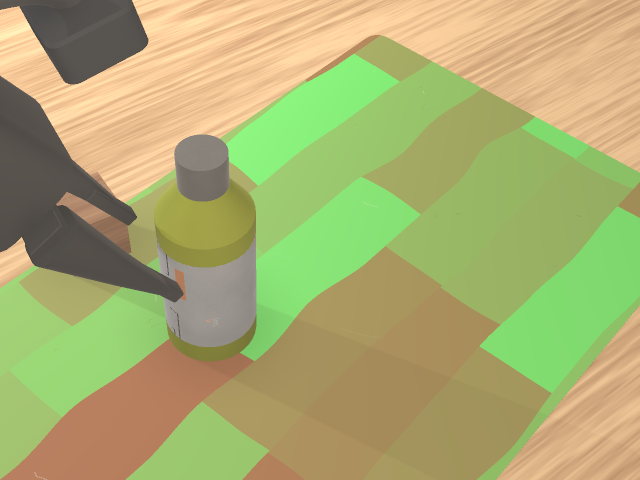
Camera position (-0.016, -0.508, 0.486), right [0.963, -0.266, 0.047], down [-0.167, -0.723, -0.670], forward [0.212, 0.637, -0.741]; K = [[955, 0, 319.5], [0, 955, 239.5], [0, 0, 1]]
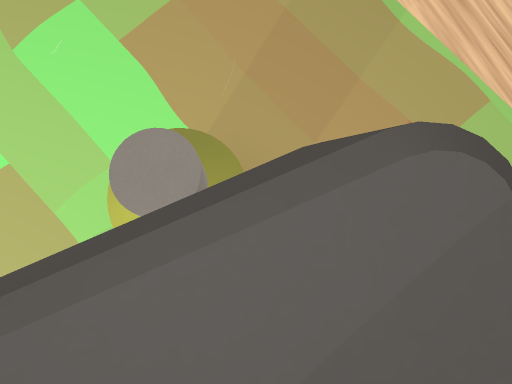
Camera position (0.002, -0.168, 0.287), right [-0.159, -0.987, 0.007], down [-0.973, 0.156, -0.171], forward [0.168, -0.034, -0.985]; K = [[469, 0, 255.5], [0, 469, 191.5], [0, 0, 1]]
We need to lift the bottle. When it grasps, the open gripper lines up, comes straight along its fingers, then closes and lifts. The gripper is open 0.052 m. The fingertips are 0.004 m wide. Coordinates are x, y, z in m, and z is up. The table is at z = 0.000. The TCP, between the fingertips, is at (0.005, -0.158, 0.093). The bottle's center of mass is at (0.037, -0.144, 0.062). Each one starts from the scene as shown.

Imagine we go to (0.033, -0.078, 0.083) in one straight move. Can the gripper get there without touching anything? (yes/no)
no

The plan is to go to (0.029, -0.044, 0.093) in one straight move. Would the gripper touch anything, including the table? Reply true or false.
true
